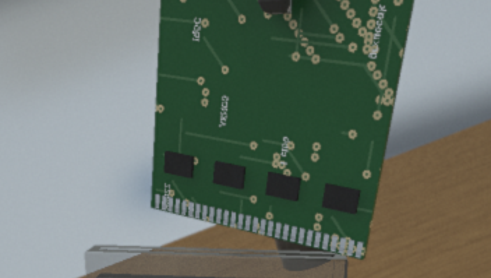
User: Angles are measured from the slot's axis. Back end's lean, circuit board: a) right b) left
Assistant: a
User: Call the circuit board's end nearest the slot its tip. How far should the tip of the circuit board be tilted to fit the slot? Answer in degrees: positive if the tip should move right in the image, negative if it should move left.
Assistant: +5°
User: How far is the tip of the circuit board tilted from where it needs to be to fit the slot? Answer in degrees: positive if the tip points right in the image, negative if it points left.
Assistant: -5°
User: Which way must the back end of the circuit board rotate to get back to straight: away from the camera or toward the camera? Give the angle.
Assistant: Away from the camera, 5°
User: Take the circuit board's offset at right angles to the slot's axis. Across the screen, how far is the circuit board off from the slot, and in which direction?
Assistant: 8 mm to the right
